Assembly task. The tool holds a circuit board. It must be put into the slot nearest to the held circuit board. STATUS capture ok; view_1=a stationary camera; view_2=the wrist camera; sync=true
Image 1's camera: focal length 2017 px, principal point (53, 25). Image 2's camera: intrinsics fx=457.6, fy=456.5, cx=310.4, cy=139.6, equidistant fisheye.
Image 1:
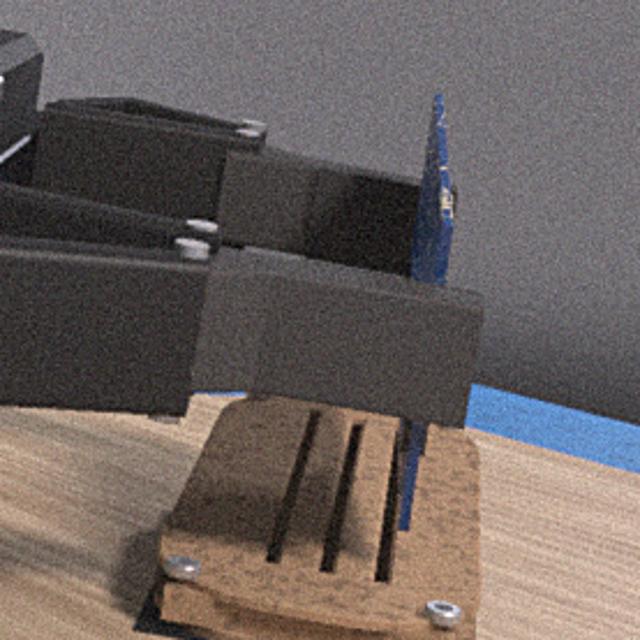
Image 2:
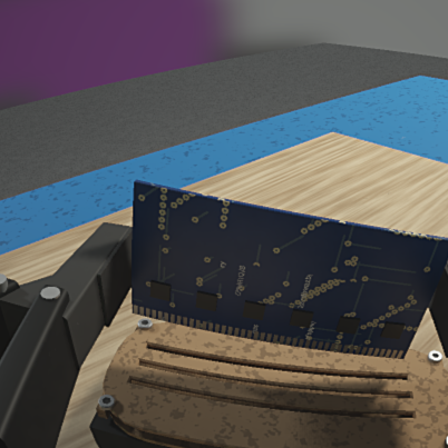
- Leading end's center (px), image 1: (403, 421)
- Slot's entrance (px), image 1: (392, 492)
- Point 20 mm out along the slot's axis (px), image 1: (407, 374)
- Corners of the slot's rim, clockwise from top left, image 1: (396, 424), (406, 426), (387, 578), (374, 576)
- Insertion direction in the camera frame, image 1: [-0.11, 0.99, 0.09]
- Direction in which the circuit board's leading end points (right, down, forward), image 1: [-0.10, 0.97, 0.20]
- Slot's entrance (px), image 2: (275, 366)
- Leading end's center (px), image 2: (269, 341)
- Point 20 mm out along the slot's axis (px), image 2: (278, 323)
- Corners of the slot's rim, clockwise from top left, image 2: (151, 343), (402, 374), (403, 378), (149, 347)
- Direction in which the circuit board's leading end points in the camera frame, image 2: [-0.20, 0.92, 0.33]
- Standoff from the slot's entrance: 11.5 mm
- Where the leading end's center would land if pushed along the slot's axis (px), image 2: (267, 364)
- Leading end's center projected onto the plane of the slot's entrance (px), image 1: (395, 488)
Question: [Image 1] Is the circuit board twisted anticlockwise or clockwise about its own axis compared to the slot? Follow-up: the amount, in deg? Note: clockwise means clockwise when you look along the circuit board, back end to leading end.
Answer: Anticlockwise, 3°
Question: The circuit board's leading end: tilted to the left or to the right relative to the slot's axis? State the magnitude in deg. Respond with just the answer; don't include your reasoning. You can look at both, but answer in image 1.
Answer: Left, 1°
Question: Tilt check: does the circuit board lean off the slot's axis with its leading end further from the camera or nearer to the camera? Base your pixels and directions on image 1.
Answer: Further
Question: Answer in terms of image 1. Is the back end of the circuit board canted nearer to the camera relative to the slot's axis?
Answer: Yes
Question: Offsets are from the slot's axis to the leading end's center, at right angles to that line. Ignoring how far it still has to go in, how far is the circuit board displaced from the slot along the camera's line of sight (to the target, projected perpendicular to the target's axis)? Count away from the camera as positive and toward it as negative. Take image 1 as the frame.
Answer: +2.5 mm
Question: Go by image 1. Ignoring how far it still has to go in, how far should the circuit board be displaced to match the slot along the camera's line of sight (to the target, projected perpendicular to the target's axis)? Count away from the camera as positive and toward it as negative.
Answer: -2.5 mm
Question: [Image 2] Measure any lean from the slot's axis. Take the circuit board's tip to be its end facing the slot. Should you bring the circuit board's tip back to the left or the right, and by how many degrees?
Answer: The right, 6°
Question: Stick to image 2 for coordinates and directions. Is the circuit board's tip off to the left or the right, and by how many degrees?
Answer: The left, 6°
